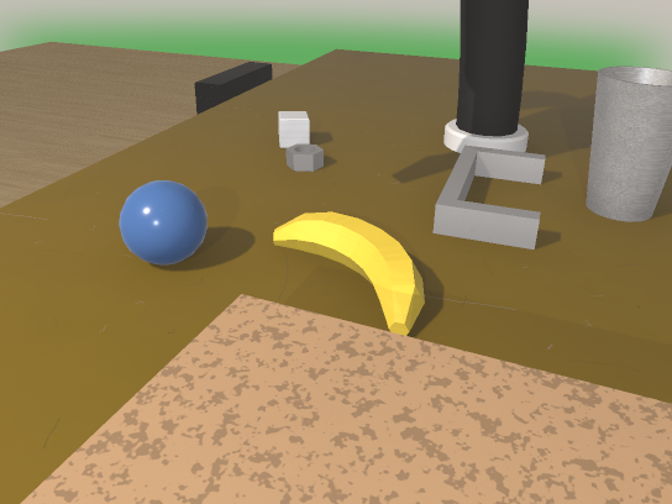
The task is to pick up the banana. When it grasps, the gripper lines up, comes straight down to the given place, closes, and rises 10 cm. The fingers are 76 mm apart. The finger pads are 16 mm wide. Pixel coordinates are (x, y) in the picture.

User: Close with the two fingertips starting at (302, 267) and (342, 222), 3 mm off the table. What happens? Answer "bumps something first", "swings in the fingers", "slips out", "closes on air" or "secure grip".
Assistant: secure grip
